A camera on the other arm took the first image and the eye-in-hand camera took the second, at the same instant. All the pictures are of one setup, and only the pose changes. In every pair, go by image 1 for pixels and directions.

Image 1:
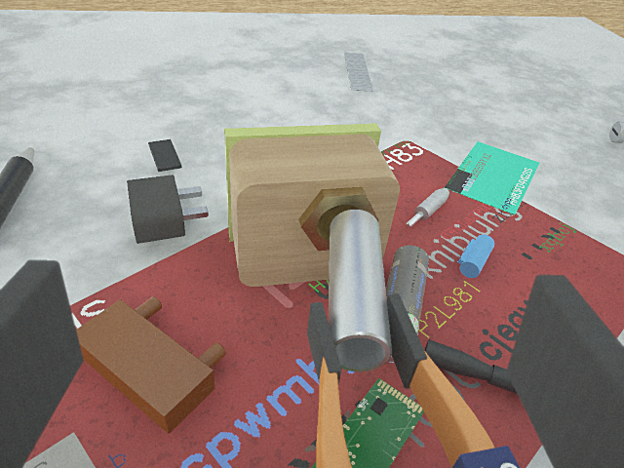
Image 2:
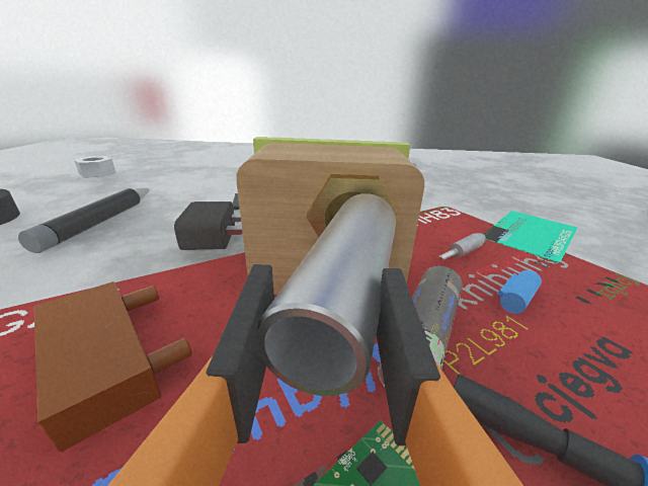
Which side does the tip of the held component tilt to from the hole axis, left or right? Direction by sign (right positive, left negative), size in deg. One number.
13

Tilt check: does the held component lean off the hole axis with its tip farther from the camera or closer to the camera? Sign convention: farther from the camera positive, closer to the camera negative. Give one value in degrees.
7
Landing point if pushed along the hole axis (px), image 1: [351, 221]

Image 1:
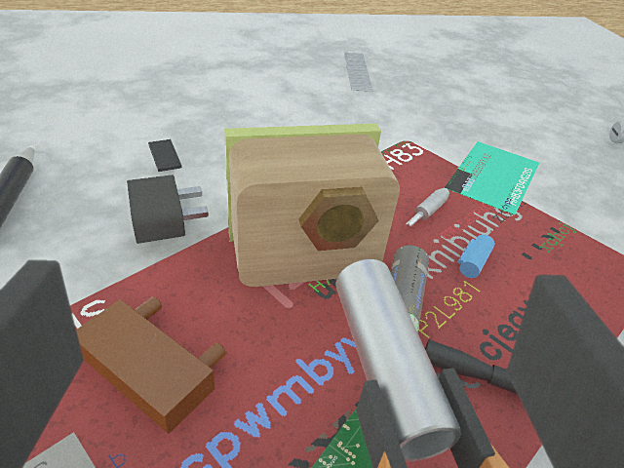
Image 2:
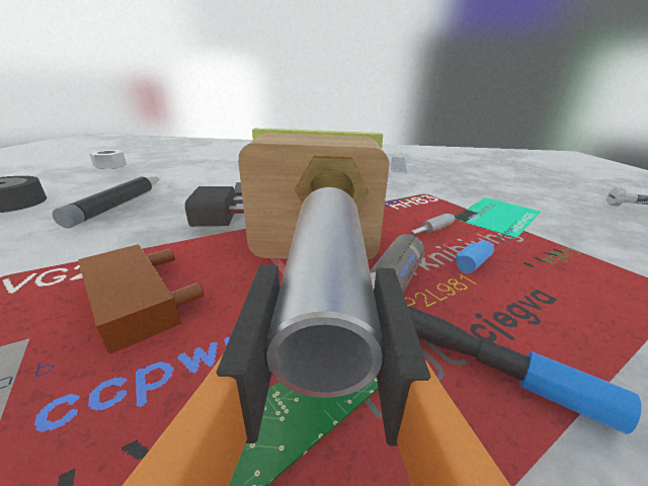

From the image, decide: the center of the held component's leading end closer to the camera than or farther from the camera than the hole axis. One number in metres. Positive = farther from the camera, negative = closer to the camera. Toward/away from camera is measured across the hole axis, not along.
-0.0032

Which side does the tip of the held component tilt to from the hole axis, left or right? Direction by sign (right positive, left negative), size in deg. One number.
0

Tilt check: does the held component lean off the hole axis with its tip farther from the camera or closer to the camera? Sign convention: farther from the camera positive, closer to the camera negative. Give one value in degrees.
0
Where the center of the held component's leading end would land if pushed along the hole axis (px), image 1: [339, 219]
